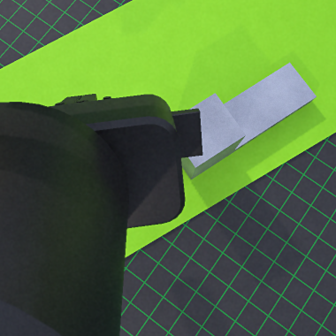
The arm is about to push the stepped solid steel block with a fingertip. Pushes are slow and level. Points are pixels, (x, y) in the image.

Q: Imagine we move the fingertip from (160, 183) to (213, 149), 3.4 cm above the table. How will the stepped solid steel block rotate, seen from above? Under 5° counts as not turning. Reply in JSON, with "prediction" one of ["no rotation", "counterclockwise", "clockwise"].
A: {"prediction": "counterclockwise"}
